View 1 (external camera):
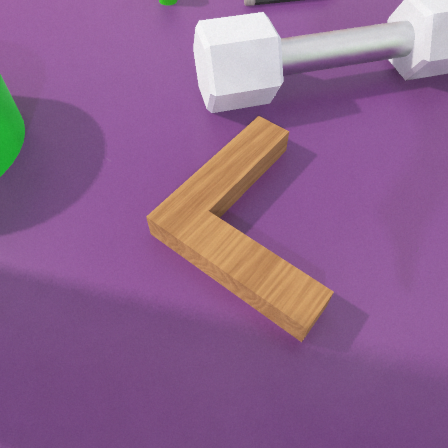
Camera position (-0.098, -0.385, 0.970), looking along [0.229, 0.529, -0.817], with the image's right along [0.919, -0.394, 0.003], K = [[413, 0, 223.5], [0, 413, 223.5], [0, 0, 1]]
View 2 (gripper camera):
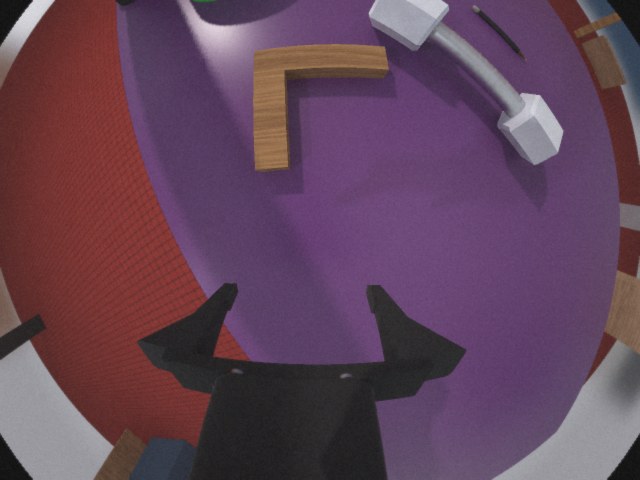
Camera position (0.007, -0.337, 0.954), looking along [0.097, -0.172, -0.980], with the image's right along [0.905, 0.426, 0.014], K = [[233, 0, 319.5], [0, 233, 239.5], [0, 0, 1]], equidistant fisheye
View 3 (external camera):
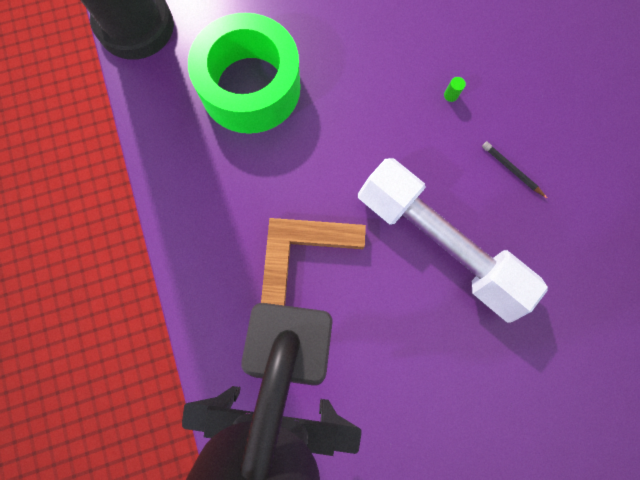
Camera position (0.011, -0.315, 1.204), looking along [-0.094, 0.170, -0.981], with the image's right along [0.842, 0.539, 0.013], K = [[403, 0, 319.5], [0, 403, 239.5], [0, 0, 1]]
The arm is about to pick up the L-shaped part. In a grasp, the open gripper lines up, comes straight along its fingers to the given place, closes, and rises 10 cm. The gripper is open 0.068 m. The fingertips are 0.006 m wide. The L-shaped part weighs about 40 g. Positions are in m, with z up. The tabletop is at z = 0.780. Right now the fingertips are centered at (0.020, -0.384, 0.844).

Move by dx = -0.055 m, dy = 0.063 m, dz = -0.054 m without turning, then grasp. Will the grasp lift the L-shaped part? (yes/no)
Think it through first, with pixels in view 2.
Open fingertips: (228, 151) and (320, 148)
Their height above the table: 0.009 m
Way in: clear.
The fingers overlap it by 0.008 m from their tips.
Width at the pads: 0.022 m
Once gripped, the pads press on it head-on.
Weight: about 40 g
Center of mass: (300, 84)
The pads can hold that.
Answer: yes

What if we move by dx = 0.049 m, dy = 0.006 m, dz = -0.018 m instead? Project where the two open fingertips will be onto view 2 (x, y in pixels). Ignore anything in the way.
(324, 299) and (427, 295)

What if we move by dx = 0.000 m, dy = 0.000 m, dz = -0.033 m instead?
(253, 267) and (355, 268)

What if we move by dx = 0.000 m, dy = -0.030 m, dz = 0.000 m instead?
(223, 328) and (340, 333)

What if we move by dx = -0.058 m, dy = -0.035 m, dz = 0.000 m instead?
(146, 290) and (241, 300)
